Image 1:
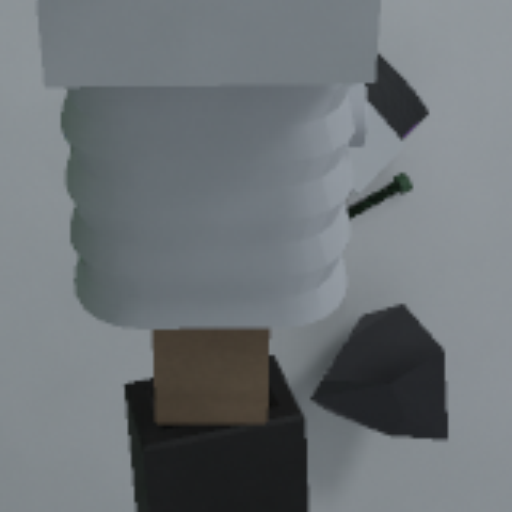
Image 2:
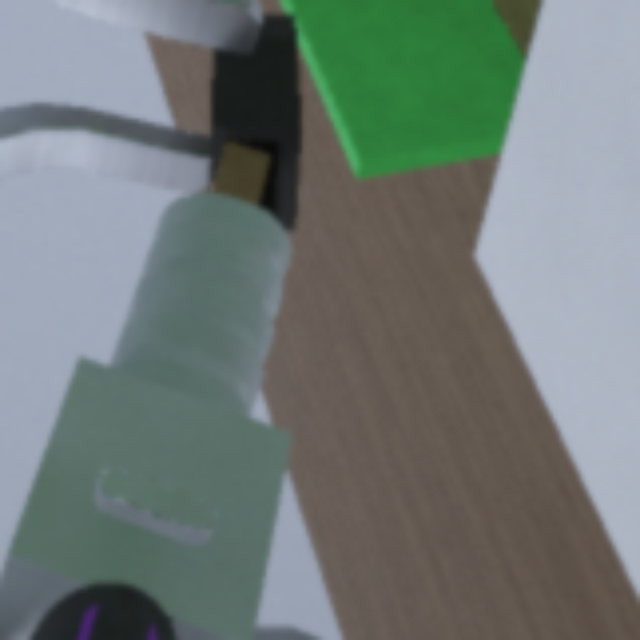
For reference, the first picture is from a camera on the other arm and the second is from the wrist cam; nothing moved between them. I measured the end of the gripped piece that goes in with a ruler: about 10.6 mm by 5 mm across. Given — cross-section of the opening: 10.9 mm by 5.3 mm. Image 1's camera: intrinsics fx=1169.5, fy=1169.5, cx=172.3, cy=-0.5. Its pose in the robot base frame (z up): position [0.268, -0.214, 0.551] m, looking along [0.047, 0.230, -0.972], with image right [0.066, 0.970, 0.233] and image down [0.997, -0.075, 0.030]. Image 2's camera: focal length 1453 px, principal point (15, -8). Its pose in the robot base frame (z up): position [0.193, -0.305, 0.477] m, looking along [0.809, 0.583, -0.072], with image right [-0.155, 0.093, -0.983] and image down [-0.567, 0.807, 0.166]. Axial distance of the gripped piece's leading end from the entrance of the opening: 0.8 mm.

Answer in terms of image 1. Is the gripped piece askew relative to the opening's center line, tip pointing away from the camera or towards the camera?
Away
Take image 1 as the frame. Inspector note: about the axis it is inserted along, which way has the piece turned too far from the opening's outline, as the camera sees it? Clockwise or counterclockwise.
clockwise
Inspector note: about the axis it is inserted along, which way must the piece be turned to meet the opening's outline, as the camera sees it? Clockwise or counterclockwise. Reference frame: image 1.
counterclockwise
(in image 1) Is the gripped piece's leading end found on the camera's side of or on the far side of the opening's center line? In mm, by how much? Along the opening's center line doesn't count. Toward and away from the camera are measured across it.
2.0 mm to the camera's side
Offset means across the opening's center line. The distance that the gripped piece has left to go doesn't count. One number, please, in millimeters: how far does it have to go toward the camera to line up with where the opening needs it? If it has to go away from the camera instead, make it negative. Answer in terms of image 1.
-2.0 mm
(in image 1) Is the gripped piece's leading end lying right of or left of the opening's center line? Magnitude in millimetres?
0.1 mm left
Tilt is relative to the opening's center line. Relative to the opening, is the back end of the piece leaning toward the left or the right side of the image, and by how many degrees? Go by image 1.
Toward the right side, 2 degrees
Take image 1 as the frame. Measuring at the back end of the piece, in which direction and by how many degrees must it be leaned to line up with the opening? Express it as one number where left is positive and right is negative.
+2°
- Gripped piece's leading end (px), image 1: (211, 404)
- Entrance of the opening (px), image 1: (211, 397)
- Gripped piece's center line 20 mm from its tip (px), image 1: (209, 245)
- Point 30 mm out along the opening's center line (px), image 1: (193, 122)
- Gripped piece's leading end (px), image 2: (237, 180)
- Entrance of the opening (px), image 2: (254, 180)
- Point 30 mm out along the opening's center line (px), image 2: (256, 373)
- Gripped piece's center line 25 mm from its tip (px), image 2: (194, 333)
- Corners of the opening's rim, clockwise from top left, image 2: (232, 142), (279, 144), (275, 216), (230, 214)
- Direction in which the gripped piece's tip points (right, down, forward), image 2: [0.30, -0.53, 0.80]
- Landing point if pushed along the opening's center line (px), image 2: (237, 176)
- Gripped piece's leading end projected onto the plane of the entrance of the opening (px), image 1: (211, 411)
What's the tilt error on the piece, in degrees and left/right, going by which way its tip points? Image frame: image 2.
10° right
